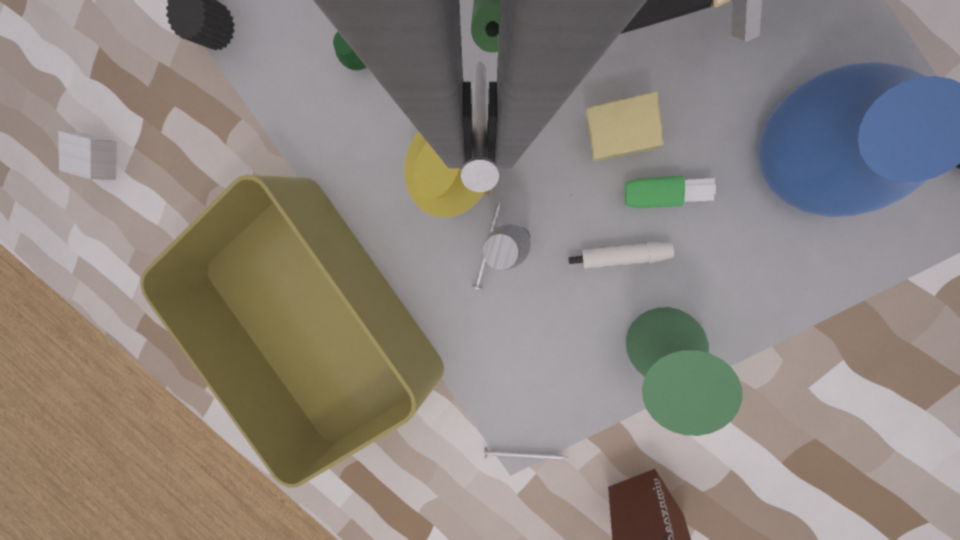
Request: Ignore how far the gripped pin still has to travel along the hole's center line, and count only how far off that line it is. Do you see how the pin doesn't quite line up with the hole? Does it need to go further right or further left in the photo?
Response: It needs to go further right.
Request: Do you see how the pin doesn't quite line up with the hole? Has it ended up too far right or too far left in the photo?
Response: It's ended up too far left.
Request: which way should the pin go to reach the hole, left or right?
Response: right
